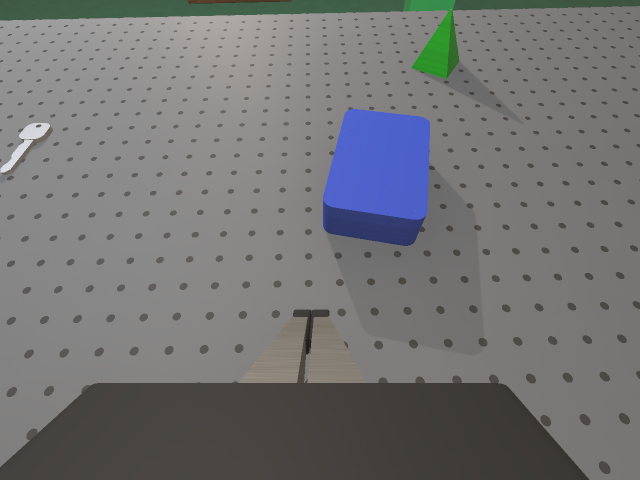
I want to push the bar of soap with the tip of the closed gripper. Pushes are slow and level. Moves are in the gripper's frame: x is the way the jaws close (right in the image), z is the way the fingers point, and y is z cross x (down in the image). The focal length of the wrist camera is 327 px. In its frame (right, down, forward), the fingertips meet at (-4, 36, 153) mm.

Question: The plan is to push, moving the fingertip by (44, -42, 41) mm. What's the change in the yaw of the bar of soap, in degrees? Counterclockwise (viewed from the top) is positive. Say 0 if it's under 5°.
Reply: 10

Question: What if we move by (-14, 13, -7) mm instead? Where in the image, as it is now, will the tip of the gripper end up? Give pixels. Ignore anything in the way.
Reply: (281, 348)

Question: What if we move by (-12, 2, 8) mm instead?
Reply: (287, 313)
